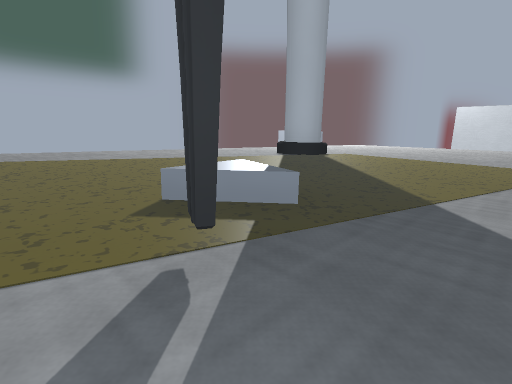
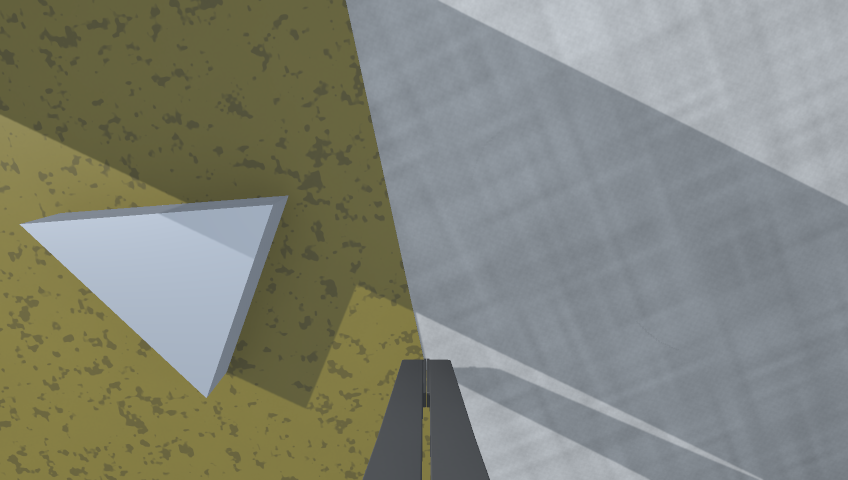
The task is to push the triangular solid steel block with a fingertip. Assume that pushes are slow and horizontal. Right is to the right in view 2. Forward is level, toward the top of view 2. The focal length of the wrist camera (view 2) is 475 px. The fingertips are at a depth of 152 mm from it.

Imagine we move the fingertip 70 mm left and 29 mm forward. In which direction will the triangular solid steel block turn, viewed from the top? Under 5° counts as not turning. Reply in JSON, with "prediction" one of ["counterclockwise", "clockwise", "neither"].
{"prediction": "neither"}

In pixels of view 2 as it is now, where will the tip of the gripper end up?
(196, 279)

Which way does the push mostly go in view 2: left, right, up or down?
left

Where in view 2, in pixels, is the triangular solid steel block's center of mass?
(180, 271)

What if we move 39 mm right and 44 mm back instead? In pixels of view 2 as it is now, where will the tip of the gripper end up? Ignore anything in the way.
(539, 479)

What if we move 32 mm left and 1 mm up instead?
(327, 366)
